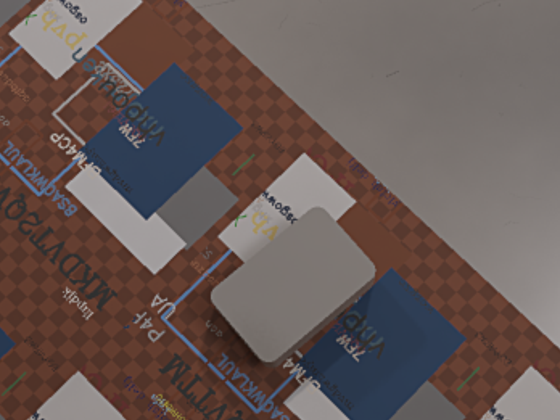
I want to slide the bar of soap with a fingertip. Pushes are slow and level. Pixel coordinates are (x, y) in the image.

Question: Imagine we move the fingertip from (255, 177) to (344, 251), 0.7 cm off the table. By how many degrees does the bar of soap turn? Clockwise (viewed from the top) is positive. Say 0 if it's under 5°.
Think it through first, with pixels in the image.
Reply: In the image, it goes mostly right.
The center of mass is at (294, 287).
The push's line passes above the center of mass.
Pushing right, above the center of mass, turns it clockwise.
Answer: 37
